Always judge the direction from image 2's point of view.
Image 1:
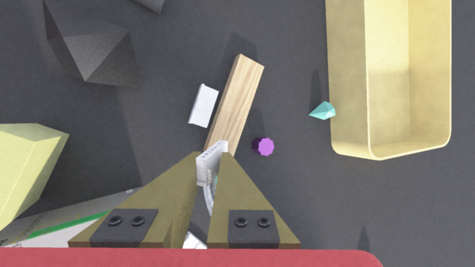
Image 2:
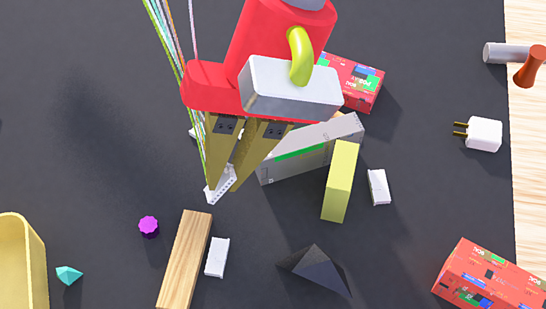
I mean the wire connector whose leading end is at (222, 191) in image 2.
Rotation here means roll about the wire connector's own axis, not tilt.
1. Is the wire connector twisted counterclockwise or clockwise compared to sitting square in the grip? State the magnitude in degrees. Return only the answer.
Clockwise, 19°
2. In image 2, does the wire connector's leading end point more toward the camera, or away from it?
Toward
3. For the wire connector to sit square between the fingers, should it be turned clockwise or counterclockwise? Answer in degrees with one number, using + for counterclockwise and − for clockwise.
19
